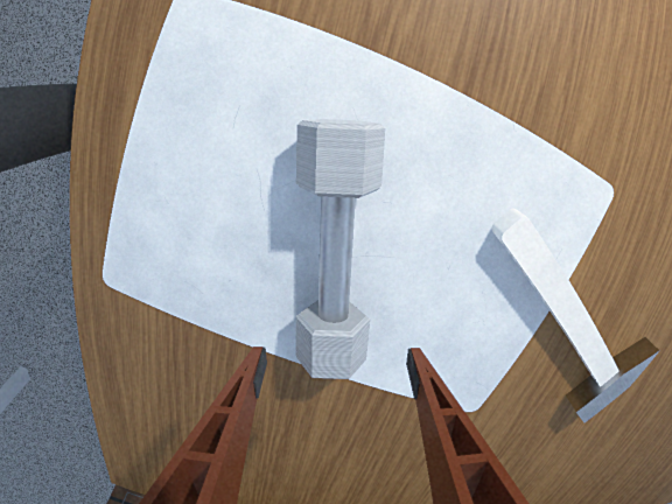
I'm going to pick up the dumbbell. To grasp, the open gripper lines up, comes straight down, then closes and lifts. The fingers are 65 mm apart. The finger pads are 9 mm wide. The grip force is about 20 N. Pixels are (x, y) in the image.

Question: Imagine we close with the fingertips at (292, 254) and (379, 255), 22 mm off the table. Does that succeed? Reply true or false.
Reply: true
